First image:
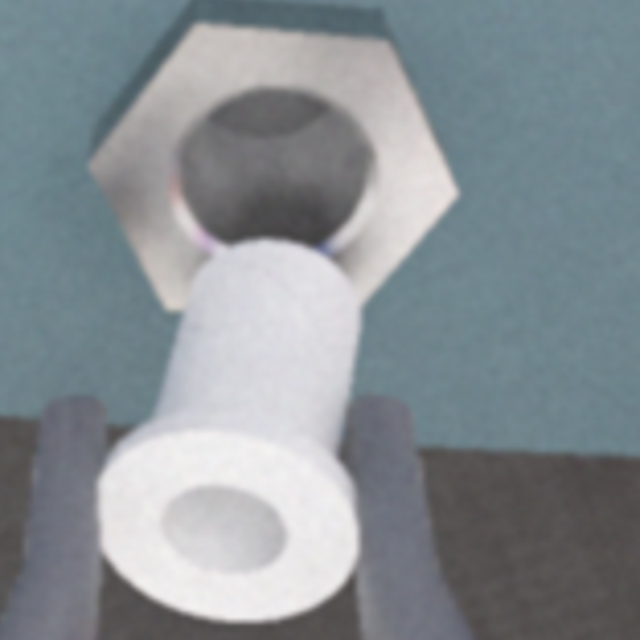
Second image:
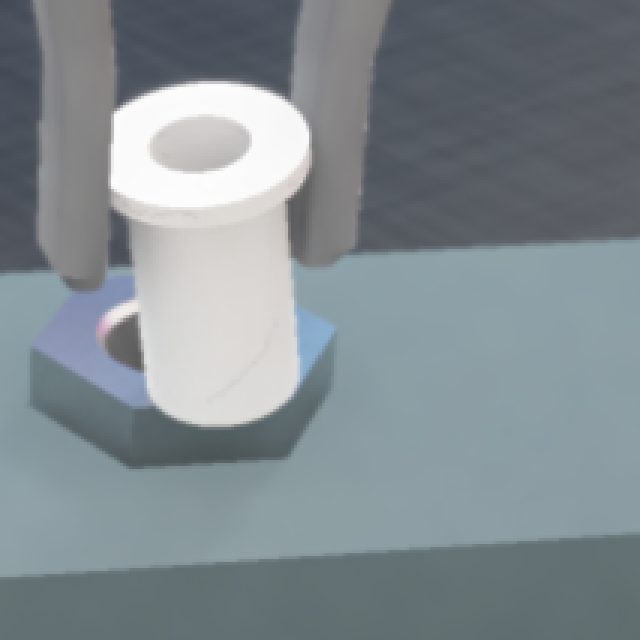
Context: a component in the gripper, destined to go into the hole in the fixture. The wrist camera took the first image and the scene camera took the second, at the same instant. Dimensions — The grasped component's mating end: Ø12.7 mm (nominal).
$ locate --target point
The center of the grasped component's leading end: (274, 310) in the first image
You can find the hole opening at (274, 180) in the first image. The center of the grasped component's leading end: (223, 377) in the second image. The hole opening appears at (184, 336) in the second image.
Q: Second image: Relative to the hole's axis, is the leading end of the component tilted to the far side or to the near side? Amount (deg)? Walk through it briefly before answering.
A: If it were straight, the component would be seen about 61° from end-on
It's seen about 52° from end-on
Its back end leans 61 - 52 = 9° to the near side, so its leading end points to the far side
Final answer: 9° to the far side
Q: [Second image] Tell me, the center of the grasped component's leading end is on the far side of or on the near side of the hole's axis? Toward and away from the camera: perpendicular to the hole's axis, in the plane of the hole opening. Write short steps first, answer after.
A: The second image: leading end at (223, 377), hole at (184, 336)
The first image: leading end at (274, 310), hole at (274, 180)
Let g be the gap along the axis, d the offset away from the second image's camera, and s the offset to the right in the second image
s ≈ 3.4 mm
In the second image it looks -3.2 mm out along the axis: 0.88 g + 0.47 d = -3.2
In the first image it looks 9.6 mm out along the axis: 0.46 g - 0.81 d + 0.36 s = 9.6
Solving: g = 1.4 mm, d = -9.5 mm
Final answer: near side
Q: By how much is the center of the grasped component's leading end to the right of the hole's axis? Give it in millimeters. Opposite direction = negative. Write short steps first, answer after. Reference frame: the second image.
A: Leading end at (223, 377), hole at (184, 336)
Gap along the axis ≈ 1.5 mm
Pushed straight in, it lands at (222, 392)
Its miss has a component of 40.5 px right
Scale that way ≈ 11.83 px/mm
Offset = 40.5 / 11.83 = 3.4 mm
Final answer: 3.4
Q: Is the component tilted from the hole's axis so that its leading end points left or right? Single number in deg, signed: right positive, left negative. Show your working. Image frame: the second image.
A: Leading end at (223, 377)
20 mm back along its center line: (203, 179)
If it were straight, that would be at (236, 158)
The difference has a component of 31.2 px left
At about 12.6 px/mm, that's 31.2 / 12.6 = 2.5 mm
Its back end leans asin(2.5 / 20) = 7° that way, so its leading end points right
Final answer: 7
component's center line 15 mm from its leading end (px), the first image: (244, 444)
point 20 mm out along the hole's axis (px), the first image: (286, 326)
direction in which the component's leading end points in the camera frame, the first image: [0.17, -0.46, 0.87]
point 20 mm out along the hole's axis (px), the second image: (195, 123)
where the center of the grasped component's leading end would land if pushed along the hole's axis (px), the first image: (273, 300)
